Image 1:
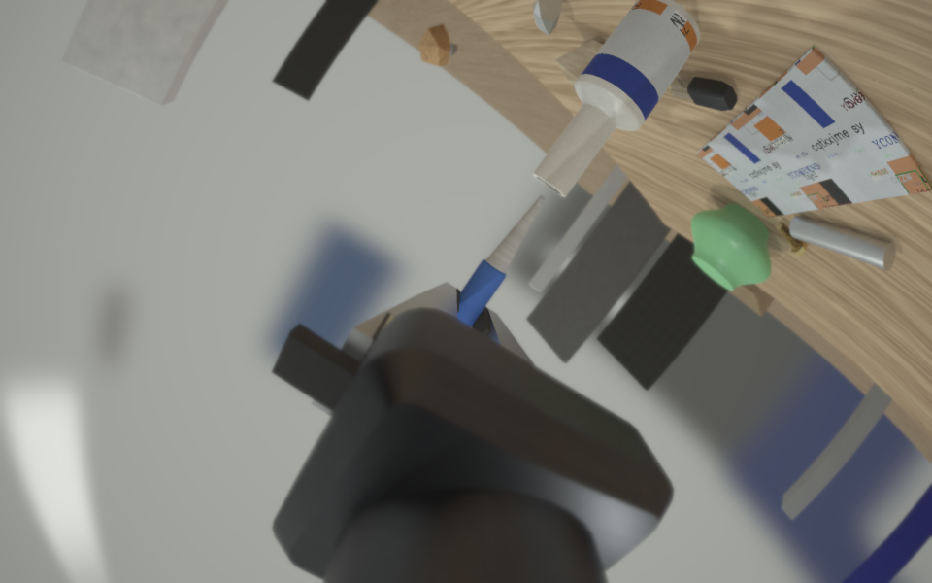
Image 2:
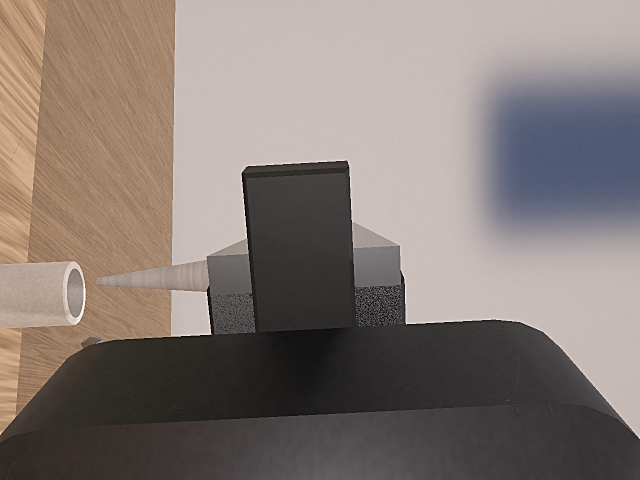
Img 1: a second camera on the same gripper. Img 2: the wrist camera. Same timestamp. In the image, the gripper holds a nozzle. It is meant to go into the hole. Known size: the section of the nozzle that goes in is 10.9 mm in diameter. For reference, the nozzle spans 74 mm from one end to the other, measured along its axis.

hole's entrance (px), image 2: [75, 293]
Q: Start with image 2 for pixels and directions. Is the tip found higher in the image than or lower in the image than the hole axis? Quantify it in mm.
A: higher, 2.8 mm
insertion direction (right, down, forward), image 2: [-1.00, 0.04, -0.04]
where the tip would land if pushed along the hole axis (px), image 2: [79, 282]
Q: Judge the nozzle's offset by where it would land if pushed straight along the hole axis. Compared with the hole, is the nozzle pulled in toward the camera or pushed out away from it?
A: Pushed out
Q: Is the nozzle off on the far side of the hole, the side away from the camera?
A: Yes
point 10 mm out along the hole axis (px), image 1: [535, 203]
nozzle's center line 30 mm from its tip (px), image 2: [202, 276]
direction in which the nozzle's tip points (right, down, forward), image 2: [-1.00, 0.06, 0.01]
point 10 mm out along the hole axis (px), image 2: [111, 291]
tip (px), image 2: [97, 281]
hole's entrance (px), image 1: [548, 185]
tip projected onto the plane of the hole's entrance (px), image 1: [549, 187]
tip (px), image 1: [543, 196]
